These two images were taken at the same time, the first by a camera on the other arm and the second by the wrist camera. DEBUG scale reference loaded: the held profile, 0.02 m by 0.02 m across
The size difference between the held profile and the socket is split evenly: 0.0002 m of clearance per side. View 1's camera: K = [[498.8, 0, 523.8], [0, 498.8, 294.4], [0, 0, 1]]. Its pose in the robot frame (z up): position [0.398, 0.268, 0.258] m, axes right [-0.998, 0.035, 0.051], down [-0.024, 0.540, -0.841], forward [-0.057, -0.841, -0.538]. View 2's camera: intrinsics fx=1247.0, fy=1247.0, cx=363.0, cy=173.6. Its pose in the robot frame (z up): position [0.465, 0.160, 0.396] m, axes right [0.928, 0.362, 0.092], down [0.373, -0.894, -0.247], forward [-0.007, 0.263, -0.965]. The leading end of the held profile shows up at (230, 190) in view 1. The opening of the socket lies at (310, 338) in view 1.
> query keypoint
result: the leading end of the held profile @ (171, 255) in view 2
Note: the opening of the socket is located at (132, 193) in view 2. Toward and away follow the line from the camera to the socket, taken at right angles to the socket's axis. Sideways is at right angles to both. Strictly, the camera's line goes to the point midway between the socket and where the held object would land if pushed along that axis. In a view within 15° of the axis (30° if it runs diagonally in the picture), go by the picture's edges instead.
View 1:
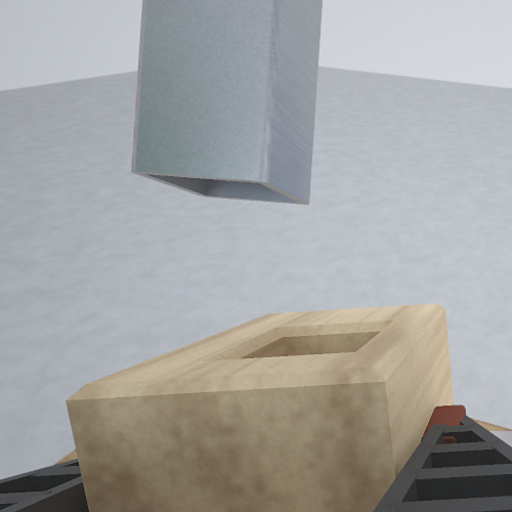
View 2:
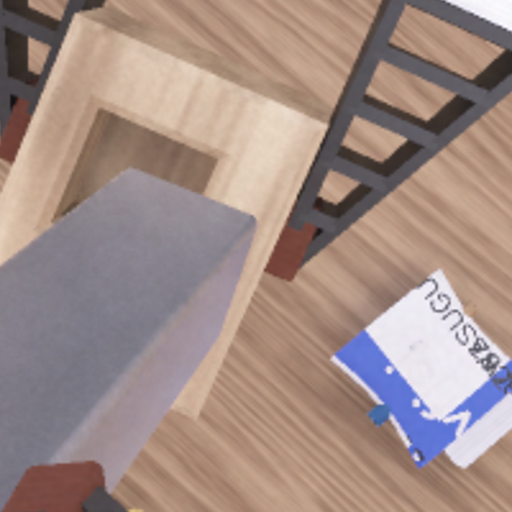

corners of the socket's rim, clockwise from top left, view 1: (219, 357), (281, 328), (383, 322), (348, 349)
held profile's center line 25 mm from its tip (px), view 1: (240, 43)
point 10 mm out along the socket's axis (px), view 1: (303, 282)
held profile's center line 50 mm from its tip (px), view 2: (20, 417)
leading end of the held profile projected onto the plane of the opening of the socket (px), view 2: (192, 216)
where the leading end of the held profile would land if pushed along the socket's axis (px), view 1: (253, 341)

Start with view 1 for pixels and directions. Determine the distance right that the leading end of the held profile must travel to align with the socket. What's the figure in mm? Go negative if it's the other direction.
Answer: 9.2

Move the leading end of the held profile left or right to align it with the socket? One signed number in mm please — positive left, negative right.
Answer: -9.2

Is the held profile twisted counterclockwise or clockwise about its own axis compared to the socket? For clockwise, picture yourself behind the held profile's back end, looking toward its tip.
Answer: counterclockwise

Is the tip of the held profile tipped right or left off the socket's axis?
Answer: left

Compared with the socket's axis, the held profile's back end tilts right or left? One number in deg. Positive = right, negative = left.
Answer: 10.5

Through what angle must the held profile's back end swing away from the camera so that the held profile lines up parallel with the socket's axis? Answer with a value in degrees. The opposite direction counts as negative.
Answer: -5.0

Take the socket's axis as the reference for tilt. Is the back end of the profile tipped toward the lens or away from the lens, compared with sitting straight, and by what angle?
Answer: Away from the lens, 5.0°
